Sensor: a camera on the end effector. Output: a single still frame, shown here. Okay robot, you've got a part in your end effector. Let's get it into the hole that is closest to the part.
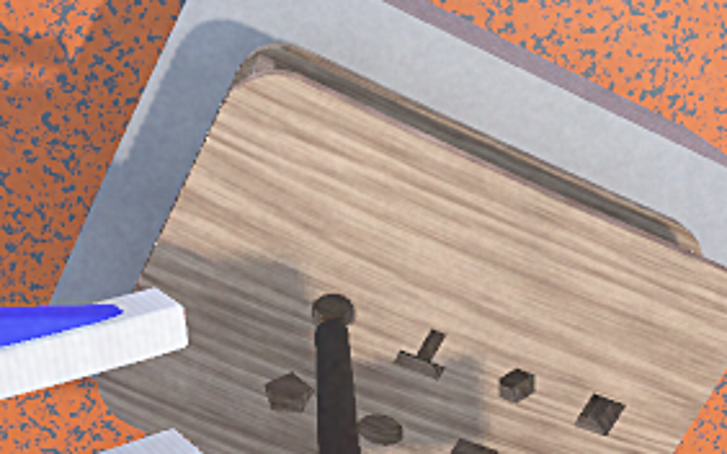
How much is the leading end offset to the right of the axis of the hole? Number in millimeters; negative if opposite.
0
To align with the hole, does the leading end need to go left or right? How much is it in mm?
0 mm
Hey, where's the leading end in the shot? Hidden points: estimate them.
(331, 332)
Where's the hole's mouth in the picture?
(333, 313)
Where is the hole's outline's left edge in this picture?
(311, 314)
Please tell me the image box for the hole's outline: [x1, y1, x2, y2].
[311, 294, 354, 332]
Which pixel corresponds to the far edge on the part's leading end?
(332, 344)
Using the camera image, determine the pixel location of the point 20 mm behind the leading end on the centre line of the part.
(335, 400)
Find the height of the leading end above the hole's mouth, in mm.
4
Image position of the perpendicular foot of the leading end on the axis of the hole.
(333, 325)
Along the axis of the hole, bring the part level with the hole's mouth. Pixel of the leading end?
(331, 320)
